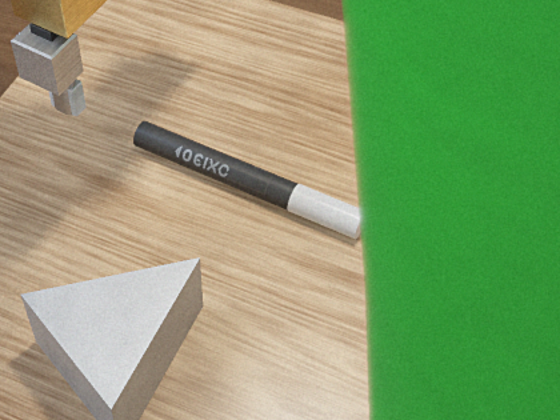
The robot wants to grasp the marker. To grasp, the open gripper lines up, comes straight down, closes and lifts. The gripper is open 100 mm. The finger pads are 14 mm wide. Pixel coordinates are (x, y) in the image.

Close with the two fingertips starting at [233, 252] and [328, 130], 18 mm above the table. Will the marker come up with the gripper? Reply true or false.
false
